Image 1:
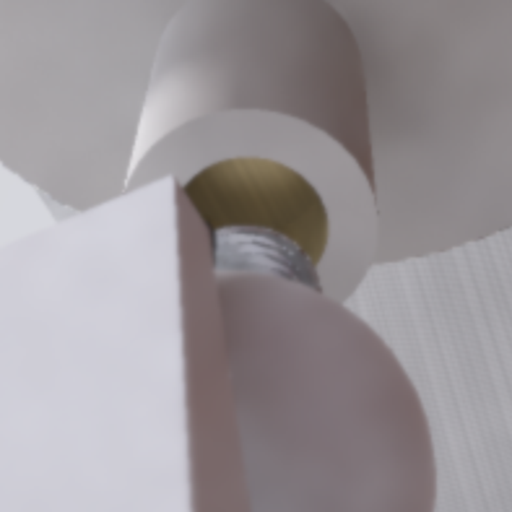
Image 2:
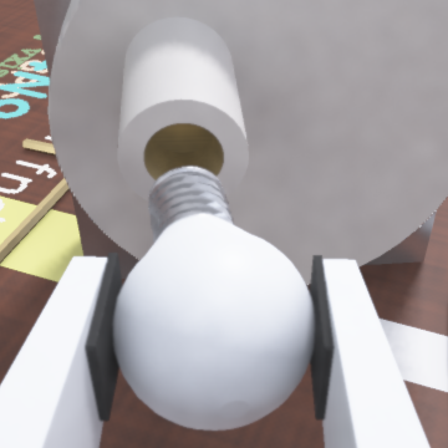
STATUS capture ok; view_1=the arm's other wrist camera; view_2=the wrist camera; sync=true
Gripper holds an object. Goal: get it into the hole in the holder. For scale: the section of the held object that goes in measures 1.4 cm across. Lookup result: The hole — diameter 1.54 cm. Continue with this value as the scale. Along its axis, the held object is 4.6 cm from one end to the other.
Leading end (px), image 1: [246, 293]
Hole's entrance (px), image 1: [249, 229]
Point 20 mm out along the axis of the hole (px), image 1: [242, 340]
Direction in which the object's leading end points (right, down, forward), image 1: [-0.03, -0.45, 0.89]
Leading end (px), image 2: [186, 196]
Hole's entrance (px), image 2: [184, 158]
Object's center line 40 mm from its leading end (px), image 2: [226, 374]
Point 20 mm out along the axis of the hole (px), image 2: [187, 222]
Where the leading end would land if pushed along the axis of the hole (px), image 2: [184, 158]
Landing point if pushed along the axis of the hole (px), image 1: [250, 228]

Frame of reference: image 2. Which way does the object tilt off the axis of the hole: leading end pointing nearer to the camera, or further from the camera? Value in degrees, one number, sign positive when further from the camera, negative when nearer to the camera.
-2

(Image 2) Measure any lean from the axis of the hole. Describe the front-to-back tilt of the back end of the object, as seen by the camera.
Leaning away from the camera

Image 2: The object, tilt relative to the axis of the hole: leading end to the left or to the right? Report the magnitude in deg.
Left, 6°

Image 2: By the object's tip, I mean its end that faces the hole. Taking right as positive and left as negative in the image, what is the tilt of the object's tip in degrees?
-6°

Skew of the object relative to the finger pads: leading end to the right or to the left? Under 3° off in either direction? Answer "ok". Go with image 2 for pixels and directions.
Left

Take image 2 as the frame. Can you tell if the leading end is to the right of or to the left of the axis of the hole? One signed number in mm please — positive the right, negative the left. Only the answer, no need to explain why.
0.0

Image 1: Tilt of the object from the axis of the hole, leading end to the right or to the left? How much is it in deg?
Right, 1°
